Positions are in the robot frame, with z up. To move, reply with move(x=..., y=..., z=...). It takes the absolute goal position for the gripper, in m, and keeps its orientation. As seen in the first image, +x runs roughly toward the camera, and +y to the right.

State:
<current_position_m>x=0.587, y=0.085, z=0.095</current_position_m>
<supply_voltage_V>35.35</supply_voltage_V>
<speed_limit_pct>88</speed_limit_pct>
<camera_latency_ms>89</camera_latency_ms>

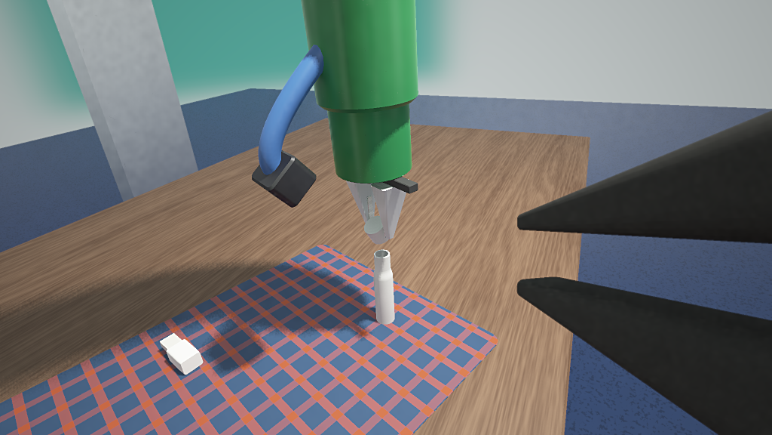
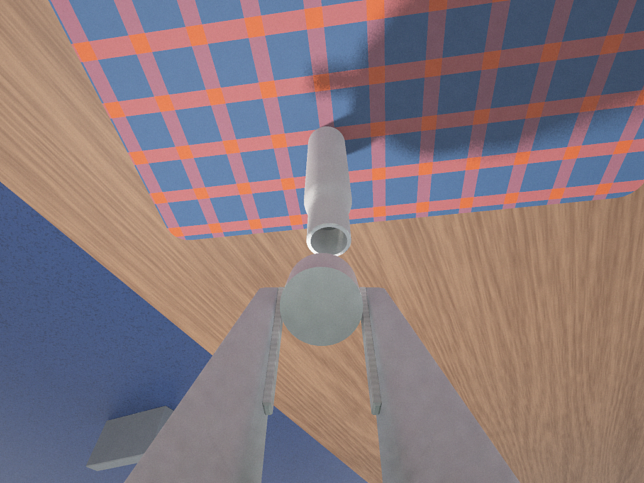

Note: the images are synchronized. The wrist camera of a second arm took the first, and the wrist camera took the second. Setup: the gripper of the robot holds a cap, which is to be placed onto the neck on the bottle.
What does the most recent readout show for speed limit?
88%

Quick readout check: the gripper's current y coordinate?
0.085
